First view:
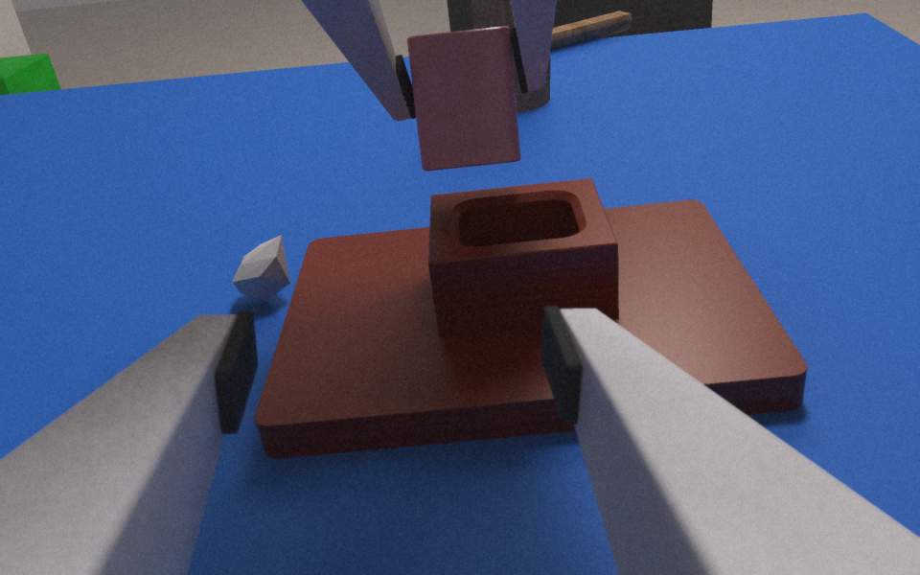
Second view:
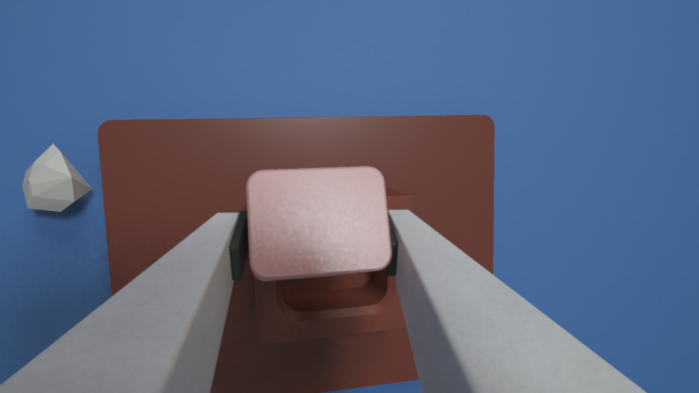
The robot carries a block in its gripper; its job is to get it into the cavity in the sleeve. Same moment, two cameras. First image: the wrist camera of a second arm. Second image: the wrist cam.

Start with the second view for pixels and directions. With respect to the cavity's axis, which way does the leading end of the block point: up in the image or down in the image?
Down
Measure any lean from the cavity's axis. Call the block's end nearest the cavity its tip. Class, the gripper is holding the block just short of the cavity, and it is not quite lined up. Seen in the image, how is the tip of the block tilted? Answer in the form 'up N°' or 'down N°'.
down 17°
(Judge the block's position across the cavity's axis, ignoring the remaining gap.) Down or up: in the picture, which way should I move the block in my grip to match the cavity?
down
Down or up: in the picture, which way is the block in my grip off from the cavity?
up
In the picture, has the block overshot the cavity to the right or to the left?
It has overshot to the left.
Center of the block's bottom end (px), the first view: (471, 162)
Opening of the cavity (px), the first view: (516, 216)
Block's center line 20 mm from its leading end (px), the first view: (464, 89)
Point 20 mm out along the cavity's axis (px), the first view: (510, 148)
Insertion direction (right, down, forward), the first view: [0.11, 0.85, 0.51]
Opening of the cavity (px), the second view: (336, 269)
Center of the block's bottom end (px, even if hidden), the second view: (303, 238)
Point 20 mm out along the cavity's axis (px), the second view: (350, 289)
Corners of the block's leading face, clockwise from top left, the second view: (250, 203), (348, 198), (354, 272), (254, 280)
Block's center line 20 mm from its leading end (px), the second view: (311, 229)
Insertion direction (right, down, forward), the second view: [-0.20, -0.11, 0.97]
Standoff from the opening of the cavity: 12.0 mm
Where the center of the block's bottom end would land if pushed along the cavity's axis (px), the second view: (298, 230)
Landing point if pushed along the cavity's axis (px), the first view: (475, 201)
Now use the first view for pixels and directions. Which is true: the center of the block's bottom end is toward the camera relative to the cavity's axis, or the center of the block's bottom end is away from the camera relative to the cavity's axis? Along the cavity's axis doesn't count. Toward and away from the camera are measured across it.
Away
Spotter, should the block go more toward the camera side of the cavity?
Yes
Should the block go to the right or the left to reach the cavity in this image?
The right
